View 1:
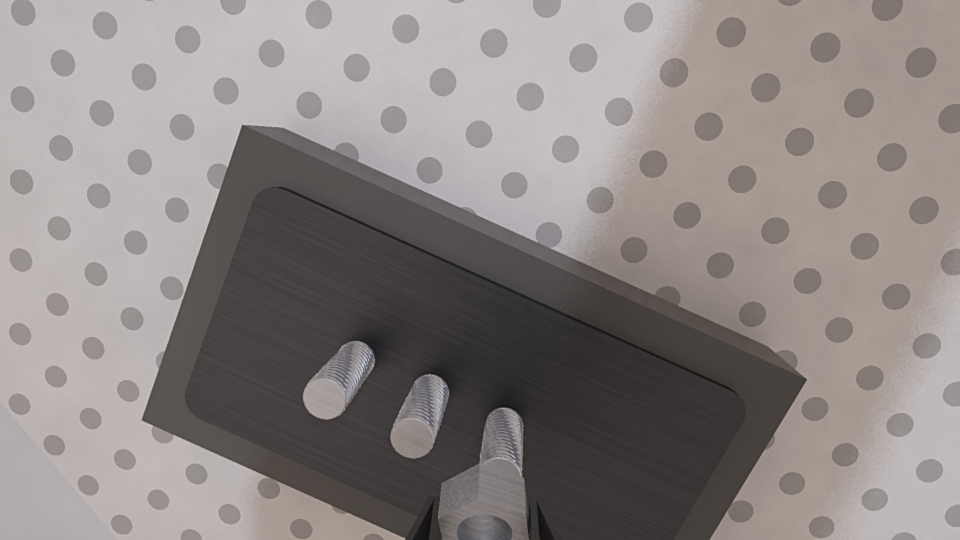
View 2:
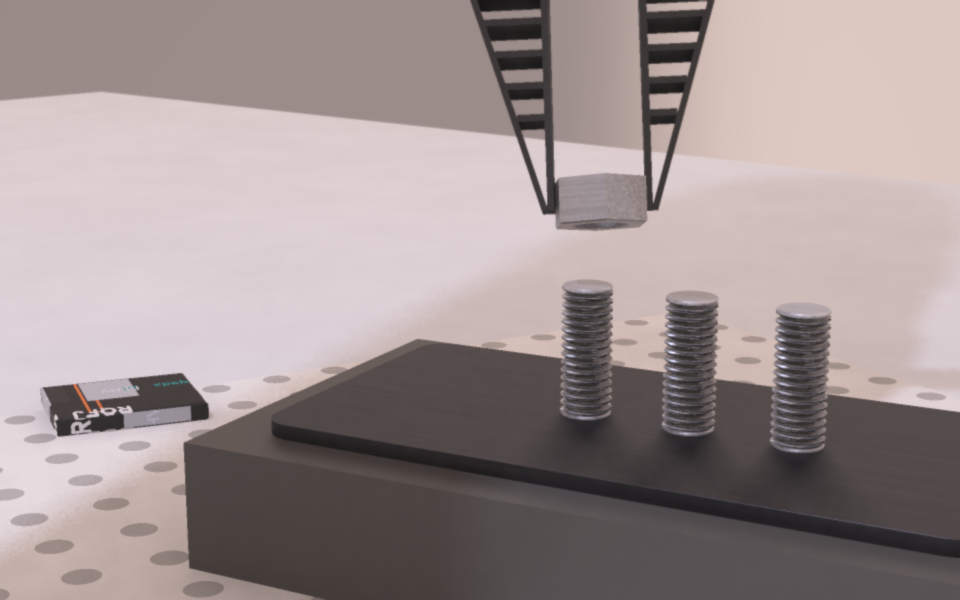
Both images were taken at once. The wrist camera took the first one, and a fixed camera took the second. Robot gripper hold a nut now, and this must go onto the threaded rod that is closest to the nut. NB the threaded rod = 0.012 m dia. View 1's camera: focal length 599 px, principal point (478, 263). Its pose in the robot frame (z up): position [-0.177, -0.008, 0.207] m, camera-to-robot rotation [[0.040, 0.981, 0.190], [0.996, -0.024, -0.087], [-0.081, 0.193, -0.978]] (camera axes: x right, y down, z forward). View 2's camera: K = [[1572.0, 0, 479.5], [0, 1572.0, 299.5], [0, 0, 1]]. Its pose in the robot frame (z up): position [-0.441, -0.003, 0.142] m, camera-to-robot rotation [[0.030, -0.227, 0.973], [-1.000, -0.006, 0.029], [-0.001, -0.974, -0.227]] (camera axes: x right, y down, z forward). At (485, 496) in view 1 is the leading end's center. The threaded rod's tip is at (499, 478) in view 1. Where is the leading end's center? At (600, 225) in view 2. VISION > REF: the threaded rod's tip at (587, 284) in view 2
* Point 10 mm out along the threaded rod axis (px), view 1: (497, 500)
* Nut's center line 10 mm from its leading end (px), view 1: (484, 532)
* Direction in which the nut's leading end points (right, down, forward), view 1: [0.03, -0.47, 0.88]
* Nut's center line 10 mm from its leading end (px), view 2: (599, 181)
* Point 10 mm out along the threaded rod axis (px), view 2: (588, 241)
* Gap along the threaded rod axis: 14.3 mm
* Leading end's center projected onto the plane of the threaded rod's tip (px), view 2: (599, 288)
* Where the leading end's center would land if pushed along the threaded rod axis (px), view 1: (489, 464)
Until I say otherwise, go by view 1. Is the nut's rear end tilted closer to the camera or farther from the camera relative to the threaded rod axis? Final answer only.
Farther
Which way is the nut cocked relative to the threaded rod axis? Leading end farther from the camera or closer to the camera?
Closer
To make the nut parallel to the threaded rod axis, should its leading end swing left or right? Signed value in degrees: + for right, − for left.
+4
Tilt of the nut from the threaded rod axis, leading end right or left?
Left
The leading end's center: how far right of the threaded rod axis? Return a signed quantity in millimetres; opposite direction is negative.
-3.0
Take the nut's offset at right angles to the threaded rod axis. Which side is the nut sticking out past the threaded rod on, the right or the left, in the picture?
left
